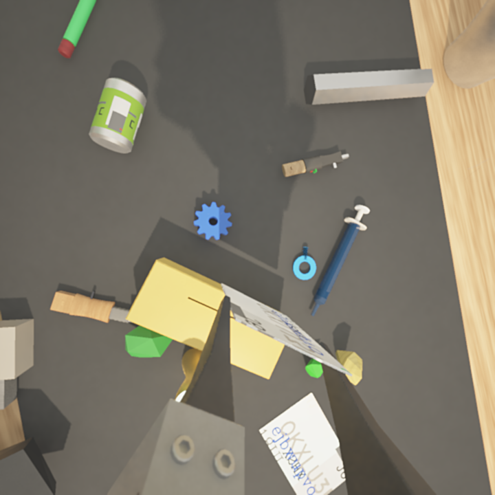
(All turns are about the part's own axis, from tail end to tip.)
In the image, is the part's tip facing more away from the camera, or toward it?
Away
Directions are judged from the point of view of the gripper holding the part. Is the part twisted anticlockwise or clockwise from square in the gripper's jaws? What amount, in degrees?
0°
